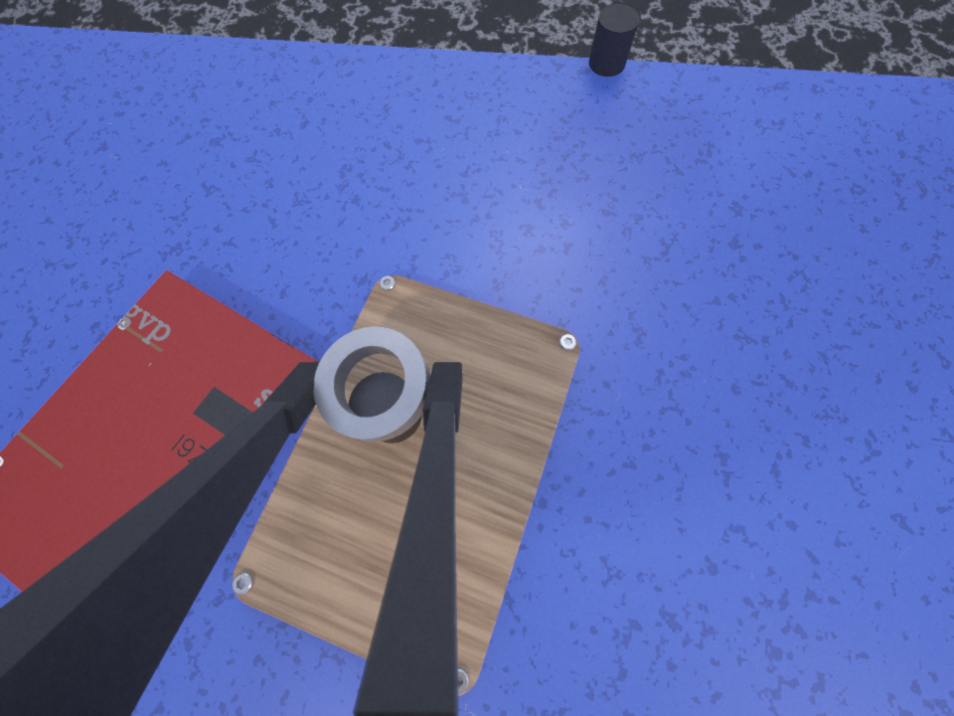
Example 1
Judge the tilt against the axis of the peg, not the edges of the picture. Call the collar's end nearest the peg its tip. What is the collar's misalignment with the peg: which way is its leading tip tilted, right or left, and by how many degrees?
Right, 4 degrees
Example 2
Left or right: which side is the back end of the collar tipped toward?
Left
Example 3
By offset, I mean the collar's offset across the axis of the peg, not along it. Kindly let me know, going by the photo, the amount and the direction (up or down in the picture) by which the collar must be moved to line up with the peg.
Down, 4 mm
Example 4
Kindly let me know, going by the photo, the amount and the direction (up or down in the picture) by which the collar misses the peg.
Up, 4 mm
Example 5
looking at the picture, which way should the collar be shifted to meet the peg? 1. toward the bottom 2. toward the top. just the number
1
